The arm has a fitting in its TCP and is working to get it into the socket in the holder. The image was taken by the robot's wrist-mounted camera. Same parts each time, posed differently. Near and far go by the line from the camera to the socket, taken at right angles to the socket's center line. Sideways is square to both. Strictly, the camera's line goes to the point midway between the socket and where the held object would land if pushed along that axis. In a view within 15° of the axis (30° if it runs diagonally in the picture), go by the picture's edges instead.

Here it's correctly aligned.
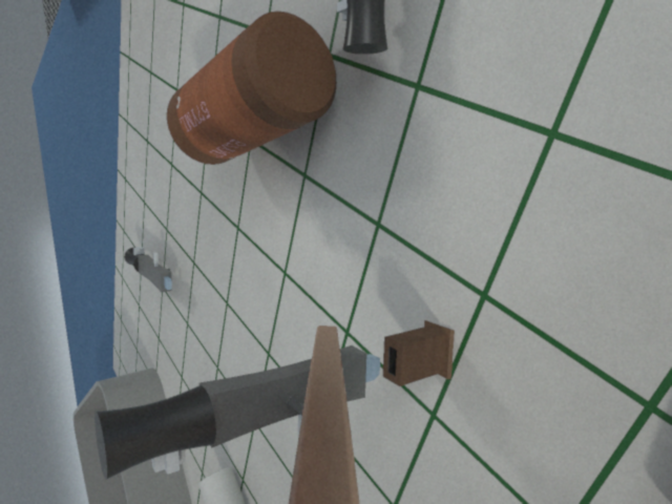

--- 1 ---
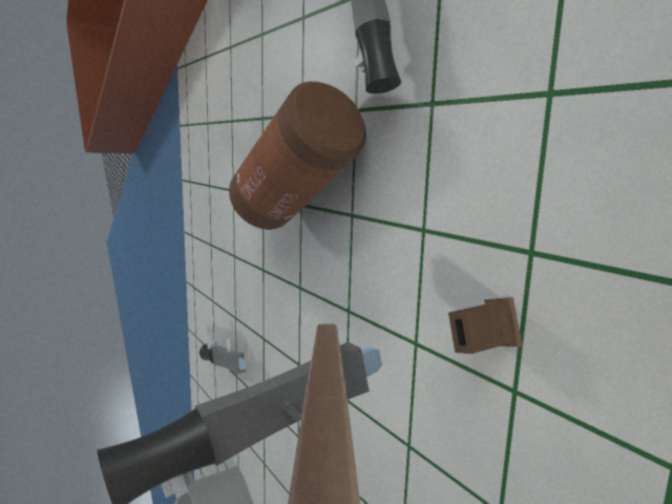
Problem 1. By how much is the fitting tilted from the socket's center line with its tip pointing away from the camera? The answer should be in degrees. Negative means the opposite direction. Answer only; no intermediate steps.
-4
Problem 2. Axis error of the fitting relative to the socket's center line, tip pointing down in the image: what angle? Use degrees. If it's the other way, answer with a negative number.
-9
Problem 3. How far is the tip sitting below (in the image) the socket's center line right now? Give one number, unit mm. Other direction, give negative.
0.8

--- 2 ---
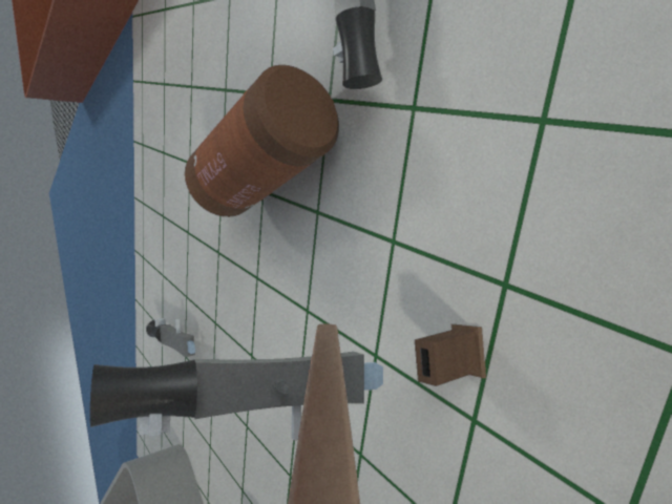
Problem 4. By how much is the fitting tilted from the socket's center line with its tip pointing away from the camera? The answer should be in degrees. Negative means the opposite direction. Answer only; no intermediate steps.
-8
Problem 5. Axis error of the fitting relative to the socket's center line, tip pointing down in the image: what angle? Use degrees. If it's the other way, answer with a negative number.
11

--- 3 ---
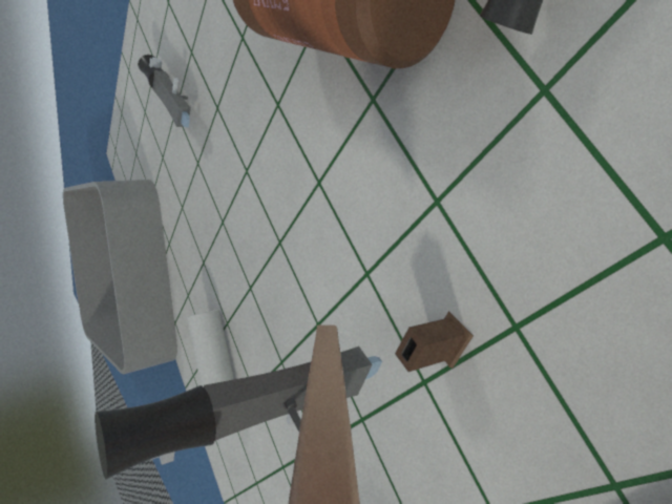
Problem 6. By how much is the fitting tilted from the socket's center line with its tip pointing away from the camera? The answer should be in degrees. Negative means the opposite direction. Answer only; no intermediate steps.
0
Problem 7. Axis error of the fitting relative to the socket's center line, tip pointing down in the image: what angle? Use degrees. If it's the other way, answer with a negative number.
0
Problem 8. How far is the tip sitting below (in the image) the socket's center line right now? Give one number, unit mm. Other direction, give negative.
1.6

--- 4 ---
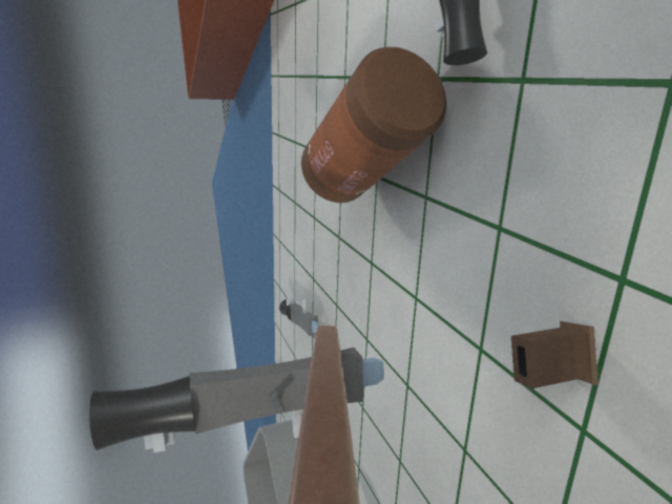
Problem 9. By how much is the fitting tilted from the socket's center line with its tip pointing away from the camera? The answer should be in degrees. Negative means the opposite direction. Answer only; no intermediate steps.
0
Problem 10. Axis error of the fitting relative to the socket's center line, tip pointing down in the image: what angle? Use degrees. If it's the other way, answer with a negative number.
0
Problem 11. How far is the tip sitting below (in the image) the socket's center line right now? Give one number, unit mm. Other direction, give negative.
-3.4
